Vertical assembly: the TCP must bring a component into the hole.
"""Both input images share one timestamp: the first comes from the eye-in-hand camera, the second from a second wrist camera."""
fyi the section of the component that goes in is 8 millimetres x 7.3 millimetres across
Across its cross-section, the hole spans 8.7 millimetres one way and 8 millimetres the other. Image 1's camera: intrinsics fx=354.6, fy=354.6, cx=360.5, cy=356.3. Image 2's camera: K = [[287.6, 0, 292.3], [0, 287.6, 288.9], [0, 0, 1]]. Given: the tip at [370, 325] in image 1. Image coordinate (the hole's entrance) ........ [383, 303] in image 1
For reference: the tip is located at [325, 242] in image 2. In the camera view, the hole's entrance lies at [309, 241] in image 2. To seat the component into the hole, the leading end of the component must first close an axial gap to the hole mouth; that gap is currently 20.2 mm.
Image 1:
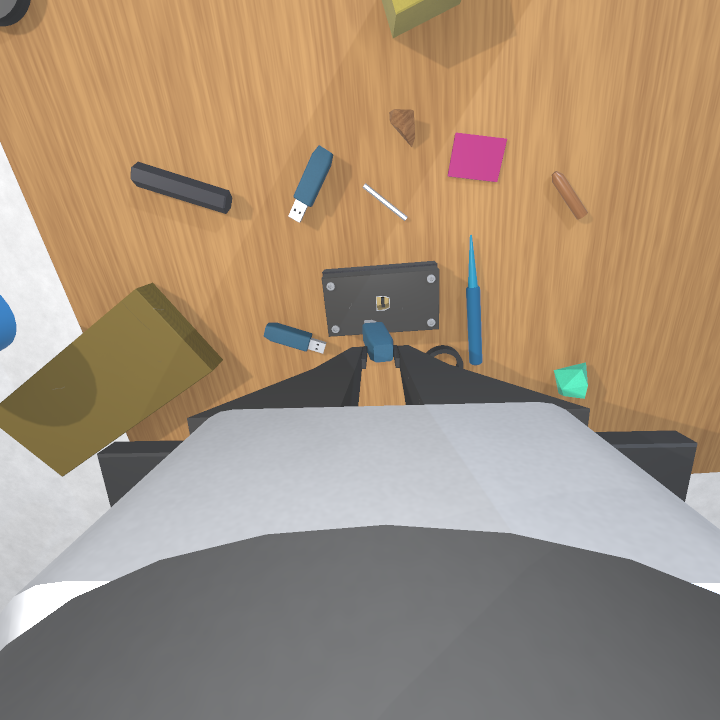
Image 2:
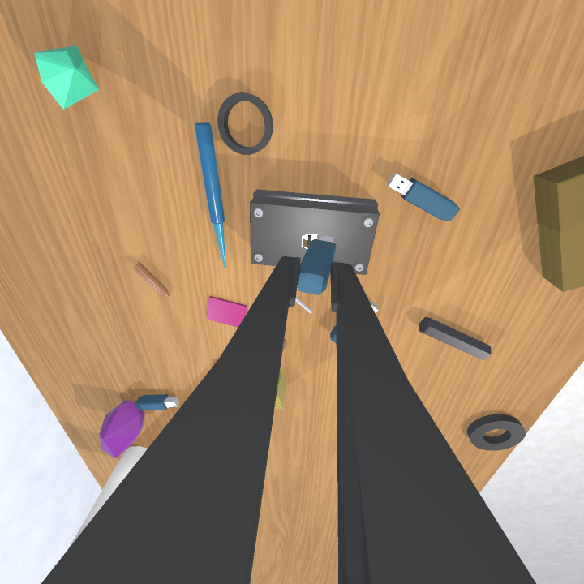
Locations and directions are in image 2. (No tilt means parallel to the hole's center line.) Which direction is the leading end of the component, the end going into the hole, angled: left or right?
right
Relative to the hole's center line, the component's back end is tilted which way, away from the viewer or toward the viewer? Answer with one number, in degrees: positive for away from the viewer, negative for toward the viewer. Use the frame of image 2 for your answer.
0
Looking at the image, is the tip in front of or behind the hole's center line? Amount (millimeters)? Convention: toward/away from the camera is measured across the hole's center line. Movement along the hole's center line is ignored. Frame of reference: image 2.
In front, 7.9 mm
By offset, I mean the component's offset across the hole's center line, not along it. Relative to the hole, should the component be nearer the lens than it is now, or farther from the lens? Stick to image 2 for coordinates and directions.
Farther
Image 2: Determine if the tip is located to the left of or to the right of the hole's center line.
Right
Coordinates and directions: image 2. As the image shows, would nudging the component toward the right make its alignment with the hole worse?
Yes
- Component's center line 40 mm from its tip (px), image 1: [381, 349]
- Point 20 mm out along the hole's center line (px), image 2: [307, 255]
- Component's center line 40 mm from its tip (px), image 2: [312, 277]
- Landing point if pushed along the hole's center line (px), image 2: [325, 229]
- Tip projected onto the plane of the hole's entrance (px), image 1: [370, 316]
